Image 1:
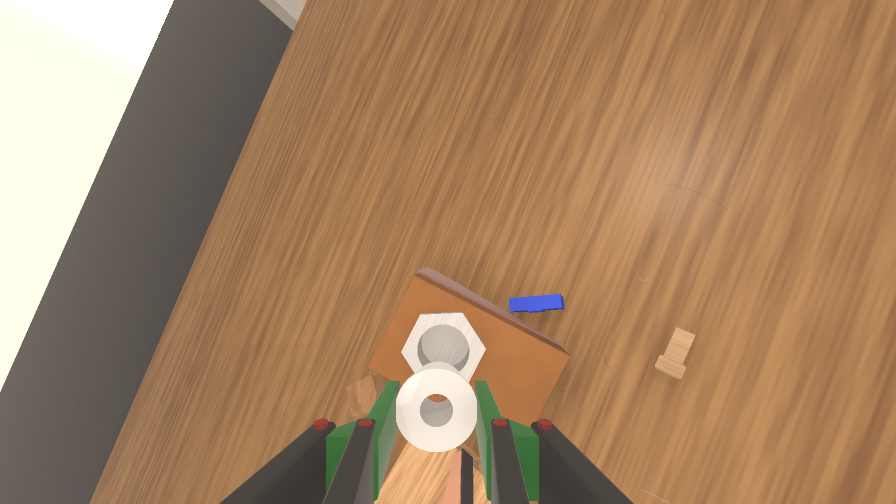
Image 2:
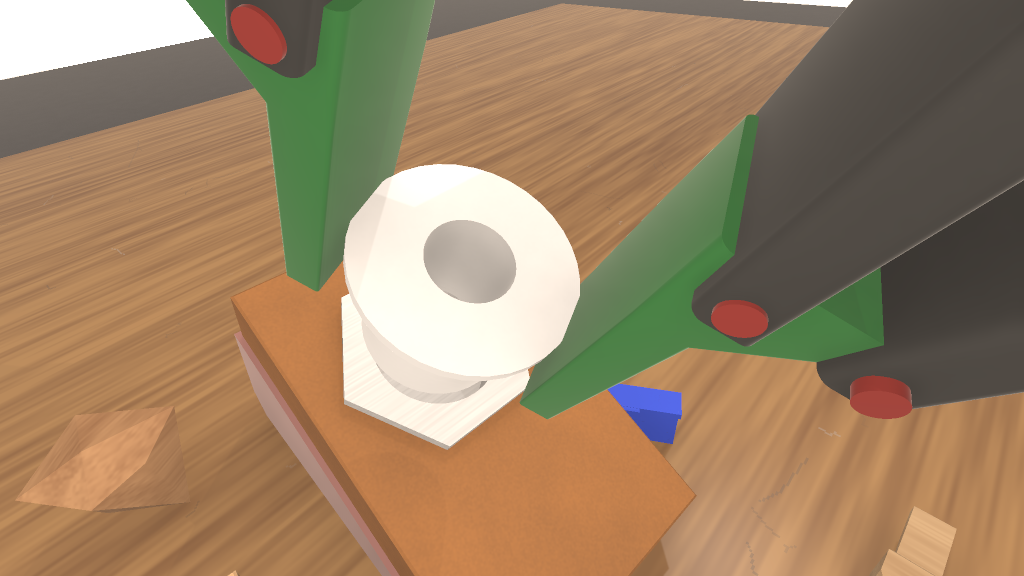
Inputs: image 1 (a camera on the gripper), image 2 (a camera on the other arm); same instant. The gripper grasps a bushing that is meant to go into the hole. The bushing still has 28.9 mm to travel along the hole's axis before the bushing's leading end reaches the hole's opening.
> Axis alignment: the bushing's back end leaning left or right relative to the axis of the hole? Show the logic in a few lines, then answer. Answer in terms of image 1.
Leading end at [438, 388]
20 mm back along its center line: [436, 406]
If it were straight, that would be at [433, 406]
The difference has a component of 2.8 px right
At about 2.21 px/mm, that's 2.8 / 2.21 = 1.3 mm
Its back end leans asin(1.3 / 20) = 4° that way, so its leading end points left
So: right
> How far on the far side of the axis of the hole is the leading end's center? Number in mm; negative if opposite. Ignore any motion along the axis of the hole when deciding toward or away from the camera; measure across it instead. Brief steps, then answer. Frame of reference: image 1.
Image 1: leading end at [438, 388], hole at [443, 350]
Image 2: leading end at [436, 323], hole at [437, 341]
Let g be the gap along the axis, d the offset away from image 1's camera, and s the offset to the right in image 1
s ≈ 2.2 mm
In image 1 it looks 18.5 mm out along the axis: 0.29 g + 0.96 d - 0.02 s = 18.5
In image 2 it looks 3.0 mm out along the axis: 0.44 g - 0.85 d - 0.3 s = 3.0
Solving: g = 28.8 mm, d = 10.6 mm
So: 10.6
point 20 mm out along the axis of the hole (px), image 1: [440, 361]
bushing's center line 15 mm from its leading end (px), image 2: [456, 287]
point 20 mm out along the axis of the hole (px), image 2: [453, 303]
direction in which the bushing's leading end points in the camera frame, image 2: [-0.34, 0.46, 0.82]
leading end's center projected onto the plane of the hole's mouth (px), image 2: [415, 377]
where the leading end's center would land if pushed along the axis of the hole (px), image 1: [442, 368]
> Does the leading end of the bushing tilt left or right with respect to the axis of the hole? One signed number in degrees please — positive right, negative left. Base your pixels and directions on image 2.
-4
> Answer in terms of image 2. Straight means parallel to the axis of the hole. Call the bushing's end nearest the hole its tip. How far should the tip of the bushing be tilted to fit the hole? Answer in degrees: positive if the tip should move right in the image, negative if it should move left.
+4°
